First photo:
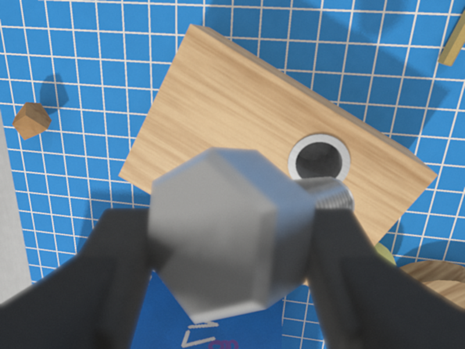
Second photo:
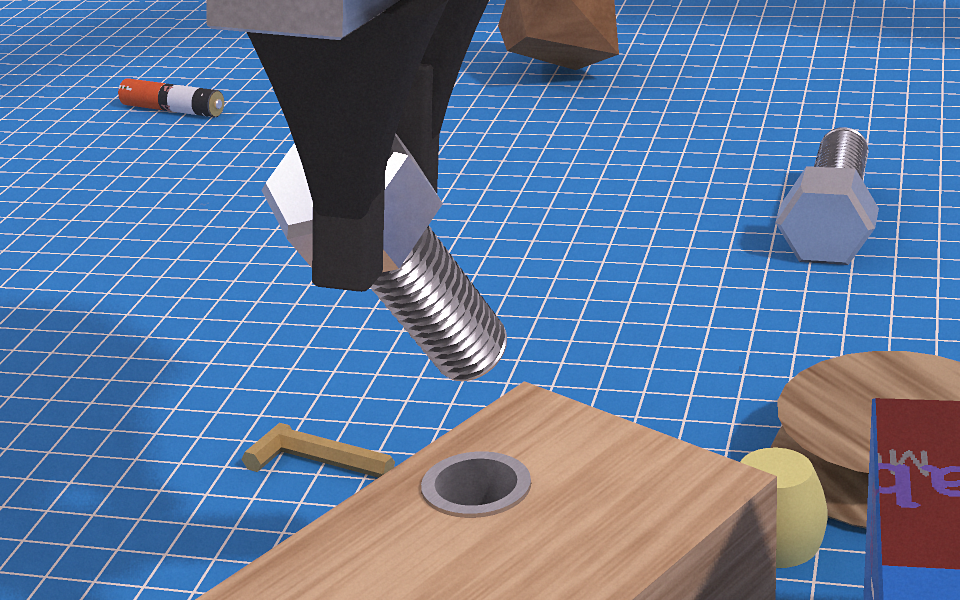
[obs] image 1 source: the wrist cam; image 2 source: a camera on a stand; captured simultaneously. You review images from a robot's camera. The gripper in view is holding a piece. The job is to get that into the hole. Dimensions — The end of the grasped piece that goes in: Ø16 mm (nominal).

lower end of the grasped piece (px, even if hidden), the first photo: (328, 203)
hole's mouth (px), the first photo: (318, 164)
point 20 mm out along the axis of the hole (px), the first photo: (324, 184)
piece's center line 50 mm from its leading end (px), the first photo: (230, 230)
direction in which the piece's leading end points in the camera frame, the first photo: [0.58, -0.02, 0.82]
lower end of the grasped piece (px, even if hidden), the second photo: (472, 348)
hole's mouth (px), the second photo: (475, 481)
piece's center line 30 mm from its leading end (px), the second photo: (404, 263)
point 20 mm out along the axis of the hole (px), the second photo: (468, 398)
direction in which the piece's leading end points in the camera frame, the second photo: [0.41, 0.55, 0.73]
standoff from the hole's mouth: 0.0314 m
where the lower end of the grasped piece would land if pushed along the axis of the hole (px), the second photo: (483, 481)
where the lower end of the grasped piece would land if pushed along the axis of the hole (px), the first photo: (318, 168)

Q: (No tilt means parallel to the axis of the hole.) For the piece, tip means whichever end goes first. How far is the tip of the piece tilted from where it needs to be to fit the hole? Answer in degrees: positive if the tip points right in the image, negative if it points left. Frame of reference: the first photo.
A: +20.2°

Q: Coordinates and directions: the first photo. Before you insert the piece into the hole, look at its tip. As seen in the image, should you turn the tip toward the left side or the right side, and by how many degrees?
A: The left side, 20.2 degrees

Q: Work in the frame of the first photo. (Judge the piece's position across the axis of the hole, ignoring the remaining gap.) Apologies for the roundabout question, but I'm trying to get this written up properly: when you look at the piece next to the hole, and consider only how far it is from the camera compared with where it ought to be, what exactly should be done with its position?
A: Move it closer to the camera

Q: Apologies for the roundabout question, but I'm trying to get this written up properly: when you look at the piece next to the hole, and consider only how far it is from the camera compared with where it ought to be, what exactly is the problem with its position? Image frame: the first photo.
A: It's too far from the camera

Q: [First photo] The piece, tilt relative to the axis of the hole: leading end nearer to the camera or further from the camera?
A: further

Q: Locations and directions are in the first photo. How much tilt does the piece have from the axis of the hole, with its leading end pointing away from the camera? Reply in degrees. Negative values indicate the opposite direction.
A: 25.0
